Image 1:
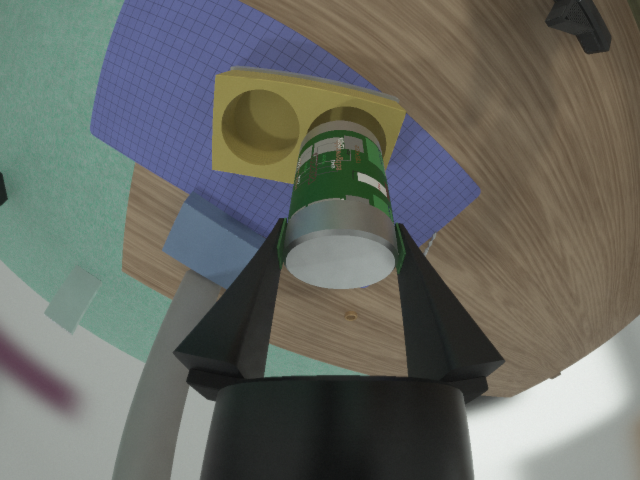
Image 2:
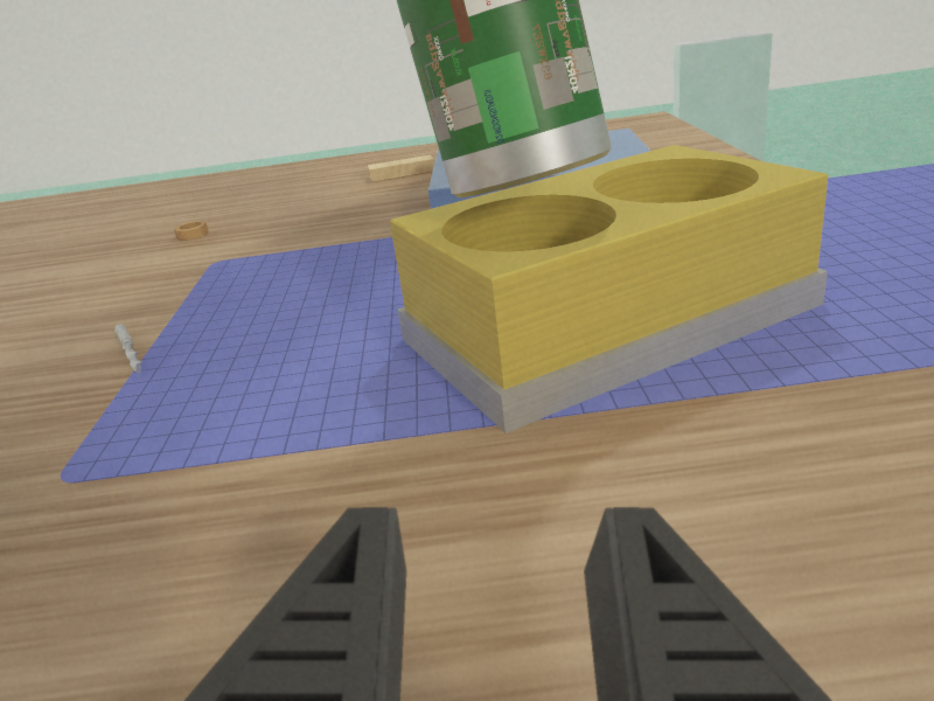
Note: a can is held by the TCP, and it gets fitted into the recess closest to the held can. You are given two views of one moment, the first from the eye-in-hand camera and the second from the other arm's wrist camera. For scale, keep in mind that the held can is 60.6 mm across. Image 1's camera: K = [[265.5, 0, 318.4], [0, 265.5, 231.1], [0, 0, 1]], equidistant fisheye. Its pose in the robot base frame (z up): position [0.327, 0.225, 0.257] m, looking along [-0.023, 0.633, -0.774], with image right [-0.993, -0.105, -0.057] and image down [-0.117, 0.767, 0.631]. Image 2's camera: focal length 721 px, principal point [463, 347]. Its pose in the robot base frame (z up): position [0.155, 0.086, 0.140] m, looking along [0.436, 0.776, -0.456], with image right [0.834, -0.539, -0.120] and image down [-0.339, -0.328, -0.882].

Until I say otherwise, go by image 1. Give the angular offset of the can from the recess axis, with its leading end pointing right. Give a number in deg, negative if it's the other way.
1
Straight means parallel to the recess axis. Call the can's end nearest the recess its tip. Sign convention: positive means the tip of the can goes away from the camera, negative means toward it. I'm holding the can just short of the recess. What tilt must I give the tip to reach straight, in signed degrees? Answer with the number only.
15
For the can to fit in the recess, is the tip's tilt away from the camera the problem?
No
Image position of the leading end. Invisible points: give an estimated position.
[340, 154]
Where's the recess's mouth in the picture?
[345, 145]
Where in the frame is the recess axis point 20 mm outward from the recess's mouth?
[346, 155]
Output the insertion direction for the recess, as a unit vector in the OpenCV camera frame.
[0.06, -0.63, 0.77]
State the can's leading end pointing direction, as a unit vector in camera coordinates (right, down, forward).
[0.05, -0.81, 0.59]
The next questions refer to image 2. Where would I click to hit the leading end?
[531, 175]
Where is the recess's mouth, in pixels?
[527, 220]
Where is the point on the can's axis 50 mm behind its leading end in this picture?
[495, 35]
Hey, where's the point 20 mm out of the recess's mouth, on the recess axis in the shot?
[523, 167]
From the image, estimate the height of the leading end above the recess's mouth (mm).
15.8 mm
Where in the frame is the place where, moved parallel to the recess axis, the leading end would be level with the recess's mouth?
[534, 216]
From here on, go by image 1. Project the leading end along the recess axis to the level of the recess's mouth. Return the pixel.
[340, 146]
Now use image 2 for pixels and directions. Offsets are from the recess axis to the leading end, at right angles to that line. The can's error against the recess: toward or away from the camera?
Away
